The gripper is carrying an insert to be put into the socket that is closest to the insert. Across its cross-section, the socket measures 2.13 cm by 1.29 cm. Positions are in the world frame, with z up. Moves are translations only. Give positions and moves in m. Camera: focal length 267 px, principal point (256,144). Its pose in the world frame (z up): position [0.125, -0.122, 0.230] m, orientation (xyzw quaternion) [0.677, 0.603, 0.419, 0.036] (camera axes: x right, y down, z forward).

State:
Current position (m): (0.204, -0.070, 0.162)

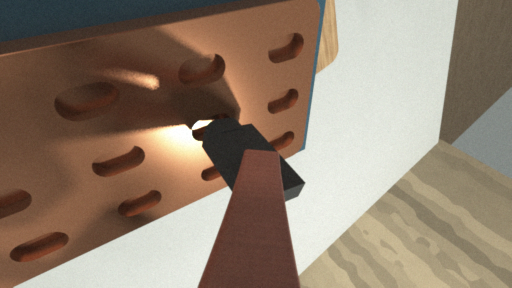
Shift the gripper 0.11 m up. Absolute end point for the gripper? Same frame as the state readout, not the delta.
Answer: (0.204, -0.070, 0.272)
